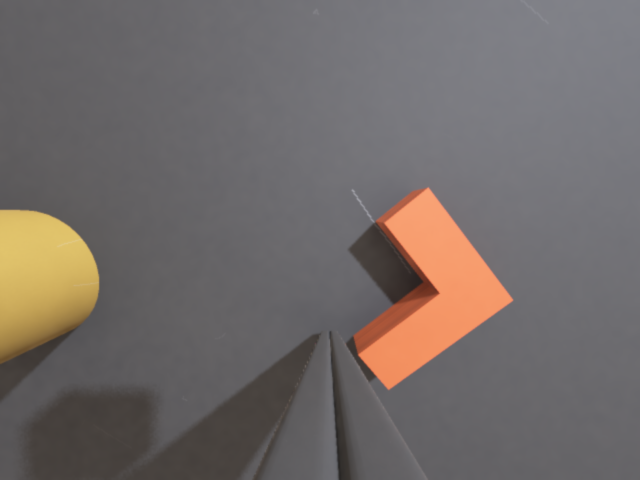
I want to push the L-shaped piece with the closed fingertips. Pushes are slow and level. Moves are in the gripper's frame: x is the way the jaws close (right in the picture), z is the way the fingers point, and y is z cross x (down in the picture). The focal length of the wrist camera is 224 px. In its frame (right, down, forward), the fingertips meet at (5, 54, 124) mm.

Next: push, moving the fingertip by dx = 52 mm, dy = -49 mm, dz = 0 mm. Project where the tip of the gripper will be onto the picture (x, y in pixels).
(428, 250)

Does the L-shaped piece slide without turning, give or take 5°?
No
